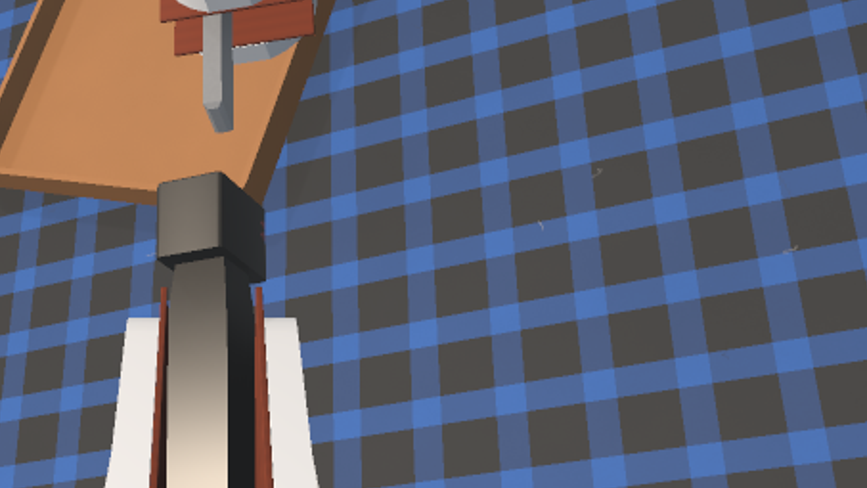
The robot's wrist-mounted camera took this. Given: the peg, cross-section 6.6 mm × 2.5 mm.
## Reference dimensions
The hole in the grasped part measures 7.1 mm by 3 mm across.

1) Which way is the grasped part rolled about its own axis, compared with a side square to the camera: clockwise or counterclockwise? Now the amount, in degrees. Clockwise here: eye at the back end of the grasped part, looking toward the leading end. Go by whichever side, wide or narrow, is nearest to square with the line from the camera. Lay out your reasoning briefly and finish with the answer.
Across its leading end, its midline runs from (180, 202) to (245, 189)
Square to the camera, that would run from (176, 196) to (248, 196)
So it's rolled about 26° counterclockwise
So: counterclockwise, 26°
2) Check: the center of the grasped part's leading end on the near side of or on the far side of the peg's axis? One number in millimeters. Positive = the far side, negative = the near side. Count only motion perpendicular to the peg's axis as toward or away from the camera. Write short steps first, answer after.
Leading end at (212, 196), peg at (218, 120)
Gap along the axis ≈ 14.0 mm
Pushed straight on, it lands at (212, 102)
Its miss has a component of 18.8 px to the near side
Scale that way ≈ 4.64 px/mm
Offset = 18.8 / 4.64 = 4.1 mm
So: -4.1
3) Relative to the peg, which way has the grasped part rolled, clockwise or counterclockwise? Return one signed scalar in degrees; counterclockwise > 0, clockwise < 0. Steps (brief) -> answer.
Across its leading end, its midline runs from (180, 202) to (245, 189)
Matched to the peg, that would run from (177, 199) to (247, 192)
So it's rolled about 12° counterclockwise
So: +12
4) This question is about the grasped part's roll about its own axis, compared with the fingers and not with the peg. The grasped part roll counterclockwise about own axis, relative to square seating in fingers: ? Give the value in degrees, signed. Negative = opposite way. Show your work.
Across its leading end, its midline runs from (180, 202) to (245, 189)
Square in the fingers, that would run from (176, 196) to (248, 196)
So it's rolled about 26° counterclockwise
So: +26
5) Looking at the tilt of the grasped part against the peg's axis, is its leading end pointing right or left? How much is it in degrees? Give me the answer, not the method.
0°
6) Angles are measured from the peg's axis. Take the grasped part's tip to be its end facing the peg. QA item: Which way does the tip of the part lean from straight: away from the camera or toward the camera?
The tip leans 8° toward the camera.
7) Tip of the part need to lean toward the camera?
No
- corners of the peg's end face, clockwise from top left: (208, 109), (218, 108), (227, 131), (218, 133)
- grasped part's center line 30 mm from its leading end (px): (212, 439)
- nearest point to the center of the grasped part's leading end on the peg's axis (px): (218, 213)
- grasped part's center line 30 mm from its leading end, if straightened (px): (211, 426)
